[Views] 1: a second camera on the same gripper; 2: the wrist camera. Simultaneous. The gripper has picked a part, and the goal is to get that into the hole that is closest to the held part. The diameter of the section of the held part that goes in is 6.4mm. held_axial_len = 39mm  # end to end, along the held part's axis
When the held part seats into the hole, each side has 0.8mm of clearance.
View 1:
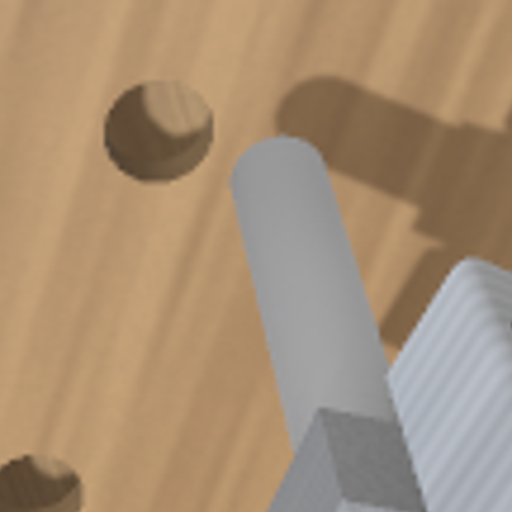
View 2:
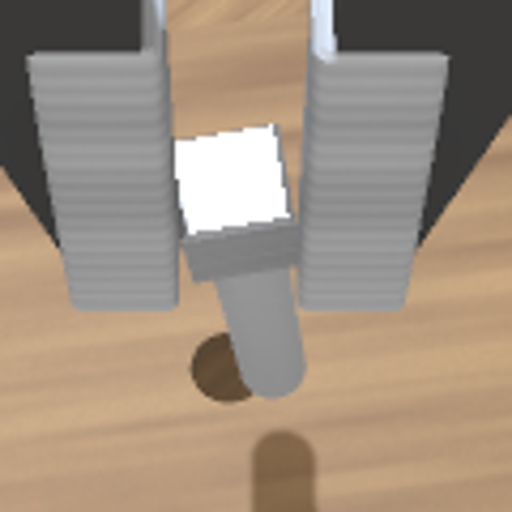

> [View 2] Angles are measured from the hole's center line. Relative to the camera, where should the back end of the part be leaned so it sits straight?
Away from the camera
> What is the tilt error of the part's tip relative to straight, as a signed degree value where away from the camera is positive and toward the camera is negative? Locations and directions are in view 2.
+3°
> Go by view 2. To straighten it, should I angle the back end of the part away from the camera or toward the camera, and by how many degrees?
Away from the camera, 3 degrees
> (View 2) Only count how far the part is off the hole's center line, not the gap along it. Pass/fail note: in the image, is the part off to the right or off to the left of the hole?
Off to the right
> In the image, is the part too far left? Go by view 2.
No
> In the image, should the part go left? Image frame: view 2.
Yes
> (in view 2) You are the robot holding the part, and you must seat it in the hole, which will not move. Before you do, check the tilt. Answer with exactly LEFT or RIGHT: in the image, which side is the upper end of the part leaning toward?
LEFT
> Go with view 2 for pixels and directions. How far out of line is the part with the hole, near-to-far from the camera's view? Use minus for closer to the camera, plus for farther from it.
-5.4 mm
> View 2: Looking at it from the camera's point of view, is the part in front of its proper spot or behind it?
front
